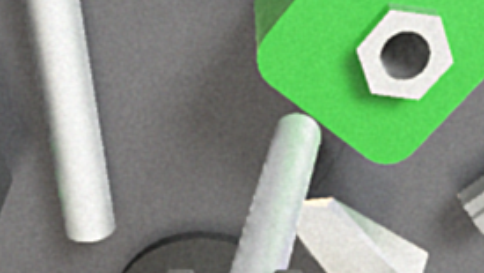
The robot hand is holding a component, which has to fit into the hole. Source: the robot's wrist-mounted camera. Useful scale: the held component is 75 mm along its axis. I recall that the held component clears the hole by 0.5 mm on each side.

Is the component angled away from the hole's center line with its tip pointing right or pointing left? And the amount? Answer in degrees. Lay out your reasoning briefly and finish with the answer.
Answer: Tip at [297, 133]
30 mm back along its center line: [268, 237]
If it were straight, that would be at [308, 211]
The difference has a component of 46.7 px left
At about 6.14 px/mm, that's 46.7 / 6.14 = 7.6 mm
Its tail end leans asin(7.6 / 30) = 15° that way, so its tip points right
Final answer: right, 15°
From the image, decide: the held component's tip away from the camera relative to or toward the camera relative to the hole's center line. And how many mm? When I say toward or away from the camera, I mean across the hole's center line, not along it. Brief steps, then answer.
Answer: Tip at [297, 133], hole at [405, 55]
Gap along the axis ≈ 9.1 mm
Pushed straight in, it lands at [295, 113]
Its miss has a component of 24.5 px away from the camera
Scale that way ≈ 4.99 px/mm
Offset = 24.5 / 4.99 = 4.9 mm
Final answer: away, 4.9 mm
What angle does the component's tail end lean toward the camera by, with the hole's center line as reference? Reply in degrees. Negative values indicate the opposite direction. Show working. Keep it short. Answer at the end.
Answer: Tip at [297, 133]
30 mm back along its center line: [268, 237]
If it were straight, that would be at [308, 211]
The difference has a component of 17.8 px away from the camera
At about 5.41 px/mm, that's 17.8 / 5.41 = 3.3 mm
Its tail end leans asin(3.3 / 30) = 6° that way, so its tip points toward the camera
Final answer: -6
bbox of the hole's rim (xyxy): [379, 30, 430, 80]
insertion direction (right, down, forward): [0.00, -0.58, 0.82]
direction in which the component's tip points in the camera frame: [0.21, -0.70, 0.68]
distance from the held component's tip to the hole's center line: 23.1 mm
